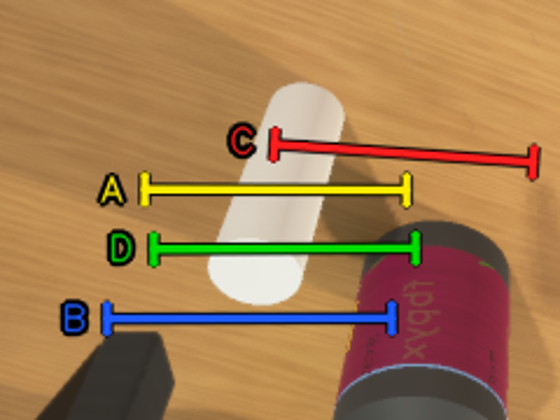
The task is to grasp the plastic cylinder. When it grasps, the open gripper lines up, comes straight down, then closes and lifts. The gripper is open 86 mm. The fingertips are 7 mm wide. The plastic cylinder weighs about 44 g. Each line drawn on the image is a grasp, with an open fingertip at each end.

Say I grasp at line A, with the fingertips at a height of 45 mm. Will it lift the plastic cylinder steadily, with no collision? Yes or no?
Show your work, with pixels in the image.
Open fingertips: (144, 189) and (406, 190)
Way in: clear.
The fingers overlap it by 37 mm from their tips.
Width at the pads: 27 mm
Once gripped, the pads press on it head-on.
Weight: about 44 g
Center of mass: (283, 184), 1 mm horizontally from the middle of where it's gripped
The pads can hold that.
Answer: Yes
